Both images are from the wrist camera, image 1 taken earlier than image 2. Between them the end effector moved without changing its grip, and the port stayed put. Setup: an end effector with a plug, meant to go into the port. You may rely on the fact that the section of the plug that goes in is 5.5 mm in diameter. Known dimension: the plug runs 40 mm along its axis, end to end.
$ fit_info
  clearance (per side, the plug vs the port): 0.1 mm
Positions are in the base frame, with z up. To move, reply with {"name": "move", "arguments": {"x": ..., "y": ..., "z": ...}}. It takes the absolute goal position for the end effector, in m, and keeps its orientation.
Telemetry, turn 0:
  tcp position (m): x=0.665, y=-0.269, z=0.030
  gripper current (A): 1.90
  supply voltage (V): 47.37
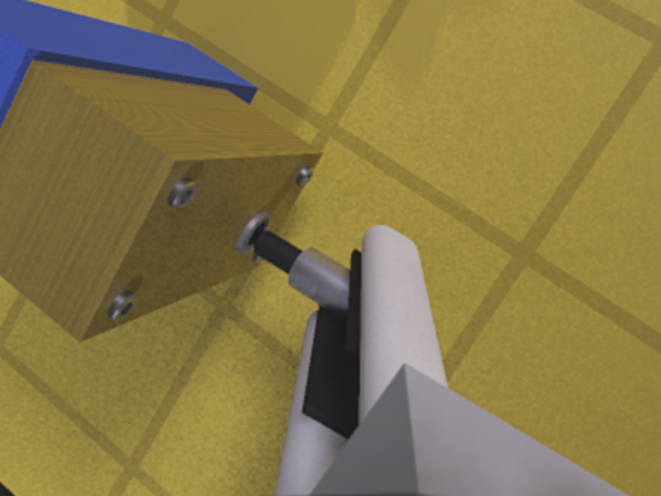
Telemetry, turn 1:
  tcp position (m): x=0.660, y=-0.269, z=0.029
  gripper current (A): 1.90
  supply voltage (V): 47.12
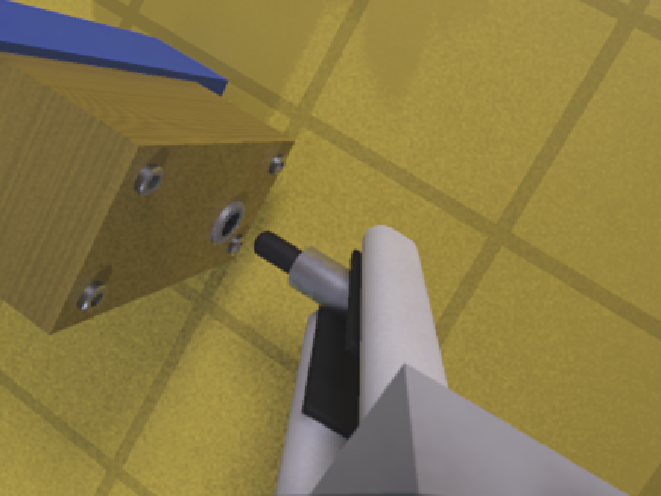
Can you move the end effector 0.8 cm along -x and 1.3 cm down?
{"name": "move", "arguments": {"x": 0.652, "y": -0.269, "z": 0.016}}

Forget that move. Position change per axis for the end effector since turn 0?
x=-0.005, y=0.000, z=-0.001
